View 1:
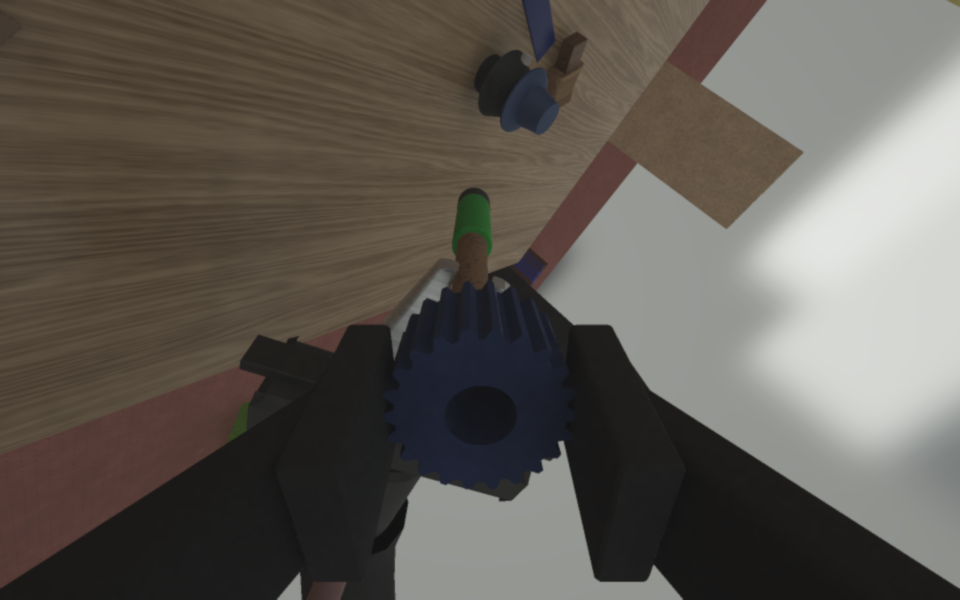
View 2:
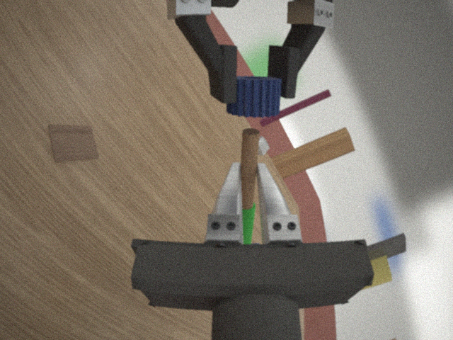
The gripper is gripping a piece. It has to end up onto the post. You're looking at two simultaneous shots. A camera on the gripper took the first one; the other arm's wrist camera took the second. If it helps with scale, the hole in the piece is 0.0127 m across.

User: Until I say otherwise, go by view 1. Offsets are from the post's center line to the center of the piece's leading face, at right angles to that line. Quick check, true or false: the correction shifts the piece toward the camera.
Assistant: False
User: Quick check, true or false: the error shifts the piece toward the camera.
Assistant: True
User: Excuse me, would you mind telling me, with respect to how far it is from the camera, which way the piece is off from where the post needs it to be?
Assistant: Too near the camera
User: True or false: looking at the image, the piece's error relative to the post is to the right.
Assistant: True
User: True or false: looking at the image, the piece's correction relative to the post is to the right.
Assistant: False
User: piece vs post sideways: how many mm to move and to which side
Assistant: 2.6 mm, left
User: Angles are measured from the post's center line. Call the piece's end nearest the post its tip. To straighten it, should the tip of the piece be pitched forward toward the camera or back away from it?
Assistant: The tip should be pitched forward toward the camera.
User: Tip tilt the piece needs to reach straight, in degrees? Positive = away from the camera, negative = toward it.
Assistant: -6.5°
